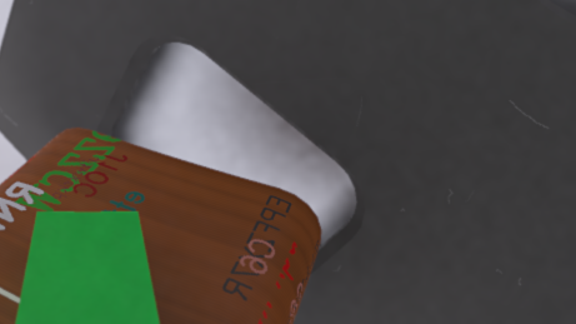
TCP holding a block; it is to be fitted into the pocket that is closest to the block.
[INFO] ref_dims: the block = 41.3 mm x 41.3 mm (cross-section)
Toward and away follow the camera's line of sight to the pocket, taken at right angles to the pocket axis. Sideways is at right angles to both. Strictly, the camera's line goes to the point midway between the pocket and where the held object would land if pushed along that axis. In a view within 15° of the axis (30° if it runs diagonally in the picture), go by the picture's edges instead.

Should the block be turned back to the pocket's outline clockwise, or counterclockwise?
clockwise
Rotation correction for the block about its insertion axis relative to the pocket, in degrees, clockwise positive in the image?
+23
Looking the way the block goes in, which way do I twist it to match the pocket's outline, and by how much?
Clockwise, 23°
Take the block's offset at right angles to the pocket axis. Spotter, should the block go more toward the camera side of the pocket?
No
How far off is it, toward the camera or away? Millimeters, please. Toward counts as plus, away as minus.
+3.0 mm
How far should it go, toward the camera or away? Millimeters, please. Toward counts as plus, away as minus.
-3.0 mm
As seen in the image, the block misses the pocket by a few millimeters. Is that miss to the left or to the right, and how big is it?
To the right, 4.5 mm
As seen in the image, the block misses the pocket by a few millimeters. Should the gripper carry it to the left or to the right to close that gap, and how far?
To the left, 4.5 mm
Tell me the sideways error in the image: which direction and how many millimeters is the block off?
Right, 4.5 mm
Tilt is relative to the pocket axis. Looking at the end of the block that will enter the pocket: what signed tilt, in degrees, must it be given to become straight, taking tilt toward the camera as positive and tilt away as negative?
5°
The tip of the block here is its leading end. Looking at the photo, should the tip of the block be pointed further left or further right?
It should be pointed further right.
